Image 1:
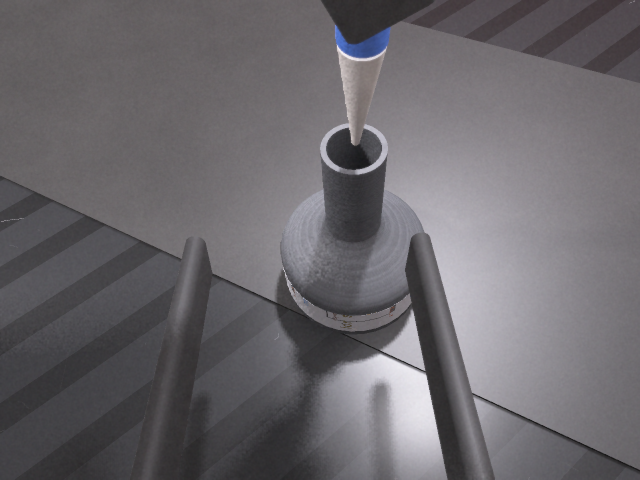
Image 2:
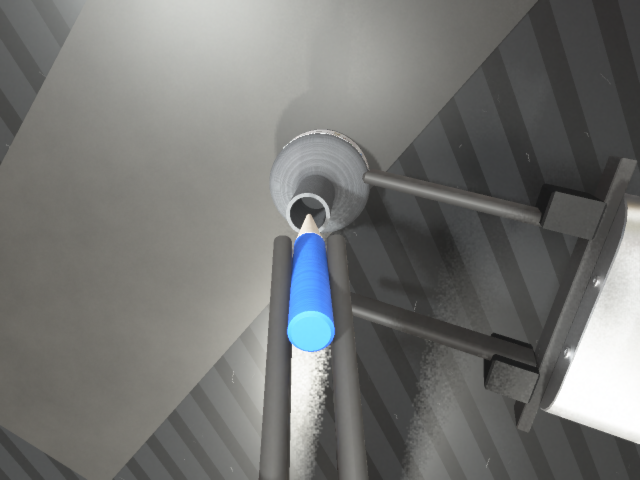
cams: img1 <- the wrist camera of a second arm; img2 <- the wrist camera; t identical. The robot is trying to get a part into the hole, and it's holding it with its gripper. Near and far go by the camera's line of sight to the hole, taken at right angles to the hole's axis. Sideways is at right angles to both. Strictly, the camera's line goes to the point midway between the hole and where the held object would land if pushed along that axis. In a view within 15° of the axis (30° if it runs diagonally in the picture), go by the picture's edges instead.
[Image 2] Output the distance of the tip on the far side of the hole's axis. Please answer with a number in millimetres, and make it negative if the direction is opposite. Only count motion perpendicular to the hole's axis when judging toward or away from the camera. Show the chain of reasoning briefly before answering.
Image 2: tip at (309, 216), hole at (307, 214)
Image 1: tip at (355, 142), hole at (353, 147)
Let g be the gap along the axis, d the offset away from image 2's camera, and s the offset to the right in image 2
s ≈ 0.8 mm
In image 2 it looks 0.5 mm out along the axis: 0.31 g + 0.95 d - 0.01 s = 0.5
In image 1 it looks 1.6 mm out along the axis: 0.66 g + 0.08 d - 0.75 s = 1.6
Solving: g = 3.4 mm, d = -0.6 mm
Answer: -0.6

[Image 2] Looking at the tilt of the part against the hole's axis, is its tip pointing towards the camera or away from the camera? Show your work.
Tip at (309, 216)
50 mm back along its center line: (309, 257)
If it were straight, that would be at (293, 257)
The difference has a component of 5.5 px towards the camera
At about 2.59 px/mm, that's 5.5 / 2.59 = 2.1 mm
Its rear end leans asin(2.1 / 50) = 2° that way, so its tip points away from the camera
Answer: away

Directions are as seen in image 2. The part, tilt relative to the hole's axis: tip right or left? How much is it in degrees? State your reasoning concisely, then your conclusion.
Tip at (309, 216)
50 mm back along its center line: (309, 257)
If it were straight, that would be at (293, 257)
The difference has a component of 15.3 px right
At about 2.82 px/mm, that's 15.3 / 2.82 = 5.4 mm
Its rear end leans asin(5.4 / 50) = 6° that way, so its tip points left
Answer: left, 6 deg

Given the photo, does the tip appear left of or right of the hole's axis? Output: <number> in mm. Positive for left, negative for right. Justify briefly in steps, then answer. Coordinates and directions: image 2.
Tip at (309, 216), hole at (307, 214)
Gap along the axis ≈ 3.5 mm
Pushed straight in, it lands at (310, 214)
Its miss has a component of 1.8 px right
Scale that way ≈ 2.15 px/mm
Offset = 1.8 / 2.15 = 0.8 mm
Answer: -0.8

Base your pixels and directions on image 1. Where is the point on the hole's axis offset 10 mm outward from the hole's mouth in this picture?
(354, 124)

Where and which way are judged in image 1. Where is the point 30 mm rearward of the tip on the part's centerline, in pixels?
(360, 69)

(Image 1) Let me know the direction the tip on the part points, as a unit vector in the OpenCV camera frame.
[0.03, 0.41, 0.91]

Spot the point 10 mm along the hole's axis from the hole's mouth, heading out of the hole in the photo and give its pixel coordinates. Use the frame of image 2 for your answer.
(305, 221)

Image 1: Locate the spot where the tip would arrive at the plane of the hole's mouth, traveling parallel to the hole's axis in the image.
(355, 150)

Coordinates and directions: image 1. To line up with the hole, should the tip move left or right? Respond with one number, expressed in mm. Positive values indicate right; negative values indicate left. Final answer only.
-0.5

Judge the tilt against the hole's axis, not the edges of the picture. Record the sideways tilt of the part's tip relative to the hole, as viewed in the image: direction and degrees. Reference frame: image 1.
Left, 2°

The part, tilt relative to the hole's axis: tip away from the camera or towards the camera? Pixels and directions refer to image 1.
away

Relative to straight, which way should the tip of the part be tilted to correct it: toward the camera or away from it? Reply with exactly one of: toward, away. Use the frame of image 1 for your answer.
toward
